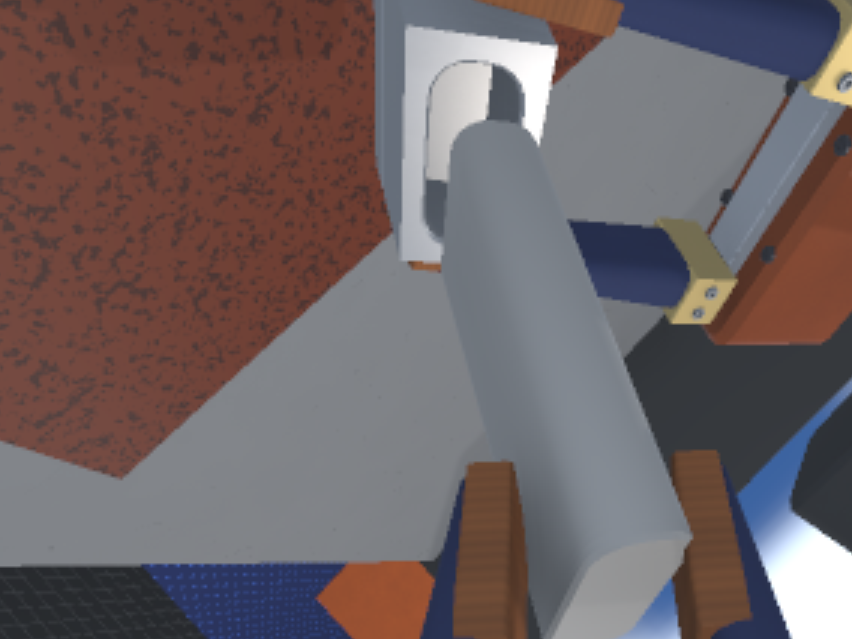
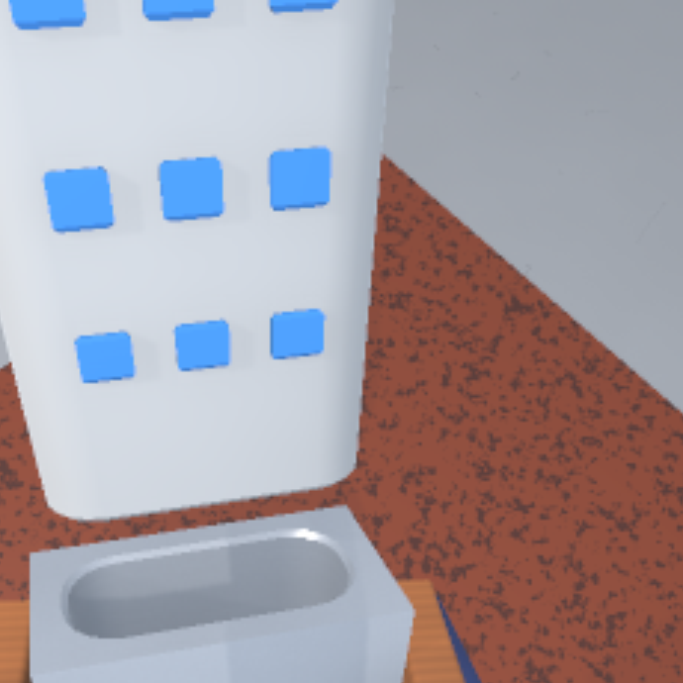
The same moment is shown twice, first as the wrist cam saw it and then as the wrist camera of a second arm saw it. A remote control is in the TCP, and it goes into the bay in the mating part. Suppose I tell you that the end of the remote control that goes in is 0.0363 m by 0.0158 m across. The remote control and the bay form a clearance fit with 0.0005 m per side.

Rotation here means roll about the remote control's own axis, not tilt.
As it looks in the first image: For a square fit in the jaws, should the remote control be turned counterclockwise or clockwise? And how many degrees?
Counterclockwise, 17 degrees

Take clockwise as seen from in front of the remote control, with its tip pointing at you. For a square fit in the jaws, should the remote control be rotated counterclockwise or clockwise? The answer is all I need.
Clockwise

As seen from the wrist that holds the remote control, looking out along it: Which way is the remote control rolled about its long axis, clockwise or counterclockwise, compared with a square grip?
Clockwise
